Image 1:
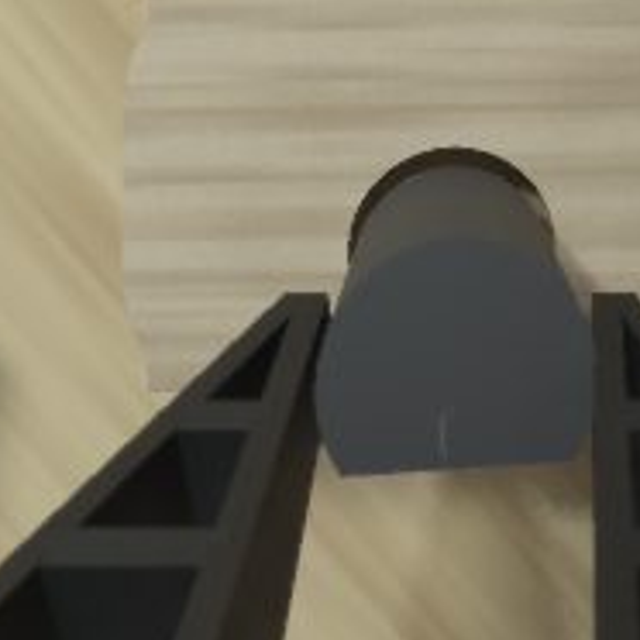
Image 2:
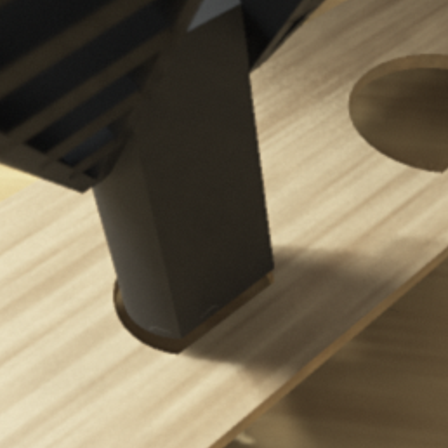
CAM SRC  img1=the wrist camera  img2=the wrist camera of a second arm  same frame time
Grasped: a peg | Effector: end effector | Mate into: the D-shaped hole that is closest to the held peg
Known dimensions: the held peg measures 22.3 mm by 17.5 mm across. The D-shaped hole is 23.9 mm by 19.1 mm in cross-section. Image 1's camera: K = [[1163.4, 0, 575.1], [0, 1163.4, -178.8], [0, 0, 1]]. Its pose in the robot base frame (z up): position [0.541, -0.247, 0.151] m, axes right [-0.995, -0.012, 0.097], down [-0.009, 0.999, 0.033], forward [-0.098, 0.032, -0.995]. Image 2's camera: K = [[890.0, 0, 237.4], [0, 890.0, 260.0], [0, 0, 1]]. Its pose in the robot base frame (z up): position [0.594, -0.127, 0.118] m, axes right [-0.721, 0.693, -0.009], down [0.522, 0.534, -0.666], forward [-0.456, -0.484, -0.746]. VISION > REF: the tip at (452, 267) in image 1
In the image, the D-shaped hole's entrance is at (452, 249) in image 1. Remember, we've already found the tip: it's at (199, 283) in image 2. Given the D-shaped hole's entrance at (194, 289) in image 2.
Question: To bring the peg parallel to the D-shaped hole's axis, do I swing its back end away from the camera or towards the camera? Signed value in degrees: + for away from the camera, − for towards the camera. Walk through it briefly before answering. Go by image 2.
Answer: If it were straight, the peg would be seen about 40° from end-on
It's seen about 49° from end-on
Its back end leans 49 - 40 = 9° away from the camera, so its tip points towards the camera
So: -9
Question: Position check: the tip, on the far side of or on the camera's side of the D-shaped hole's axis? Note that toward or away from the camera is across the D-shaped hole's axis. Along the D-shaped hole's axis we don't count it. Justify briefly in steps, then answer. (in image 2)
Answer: Image 2: tip at (199, 283), D-shaped hole at (194, 289)
Image 1: tip at (452, 267), D-shaped hole at (452, 249)
Let g be the gap along the axis, d the offset away from image 2's camera, and s the offset to the right in image 2
s ≈ 0.8 mm
In image 2 it looks 0.7 mm out along the axis: 0.64 g + 0.77 d = 0.7
In image 1 it looks 1.9 mm out along the axis: 0.37 g - 0.73 d + 0.58 s = 1.9
Solving: g = 2.1 mm, d = -0.9 mm
So: camera's side
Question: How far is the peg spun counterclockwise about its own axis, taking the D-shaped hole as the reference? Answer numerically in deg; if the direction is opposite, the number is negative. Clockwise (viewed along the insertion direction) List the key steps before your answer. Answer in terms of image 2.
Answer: Across its tip, its midline runs from (140, 326) to (253, 244)
Matched to the D-shaped hole, that would run from (139, 325) to (254, 245)
So it's rolled about 1° counterclockwise
So: 1
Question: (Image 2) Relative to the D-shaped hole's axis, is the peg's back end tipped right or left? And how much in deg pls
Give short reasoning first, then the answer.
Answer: Tip at (199, 283)
30 mm back along its center line: (162, 101)
If it were straight, that would be at (188, 120)
The difference has a component of 25.5 px left
At about 8.3 px/mm, that's 25.5 / 8.3 = 3.1 mm
Its back end leans asin(3.1 / 30) = 6° that way, so its tip points right
So: left, 6°
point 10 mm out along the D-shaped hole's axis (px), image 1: (451, 286)
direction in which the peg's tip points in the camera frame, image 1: [-0.12, 0.15, 0.98]
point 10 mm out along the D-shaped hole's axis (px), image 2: (191, 242)
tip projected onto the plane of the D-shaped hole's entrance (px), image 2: (200, 293)
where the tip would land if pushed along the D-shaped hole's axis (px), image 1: (452, 259)
